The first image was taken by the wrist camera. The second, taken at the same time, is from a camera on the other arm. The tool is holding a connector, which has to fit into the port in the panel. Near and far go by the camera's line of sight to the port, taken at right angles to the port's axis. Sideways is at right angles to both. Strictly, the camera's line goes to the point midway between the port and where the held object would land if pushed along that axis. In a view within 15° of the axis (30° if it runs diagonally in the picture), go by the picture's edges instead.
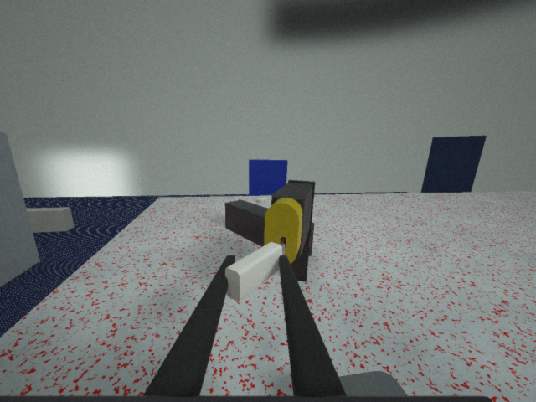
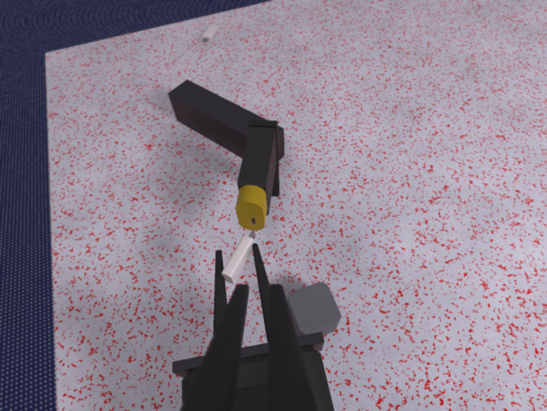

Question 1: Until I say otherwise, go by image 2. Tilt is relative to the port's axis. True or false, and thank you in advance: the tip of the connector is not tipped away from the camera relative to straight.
True
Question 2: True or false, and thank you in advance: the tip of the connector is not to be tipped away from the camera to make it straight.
False
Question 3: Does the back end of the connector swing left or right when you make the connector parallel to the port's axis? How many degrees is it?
right, 19 degrees
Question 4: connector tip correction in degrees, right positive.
-19
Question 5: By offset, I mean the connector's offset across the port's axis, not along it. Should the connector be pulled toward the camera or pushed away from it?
pushed
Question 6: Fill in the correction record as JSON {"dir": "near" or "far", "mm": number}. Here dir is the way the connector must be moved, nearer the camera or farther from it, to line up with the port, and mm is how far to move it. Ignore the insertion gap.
{"dir": "far", "mm": 2}
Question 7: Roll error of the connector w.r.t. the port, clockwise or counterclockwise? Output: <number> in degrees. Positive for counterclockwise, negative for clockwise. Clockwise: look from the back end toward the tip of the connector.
2
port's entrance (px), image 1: (283, 244)
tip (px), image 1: (283, 250)
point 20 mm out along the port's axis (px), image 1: (274, 260)
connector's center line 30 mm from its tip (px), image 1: (246, 275)
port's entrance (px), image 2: (253, 221)
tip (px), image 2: (254, 233)
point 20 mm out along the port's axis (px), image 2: (249, 245)
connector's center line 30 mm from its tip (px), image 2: (233, 268)
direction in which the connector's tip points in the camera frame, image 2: [0.43, -0.76, 0.49]
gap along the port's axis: 11 mm
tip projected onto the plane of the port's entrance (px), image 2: (256, 220)
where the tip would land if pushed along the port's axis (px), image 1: (287, 242)
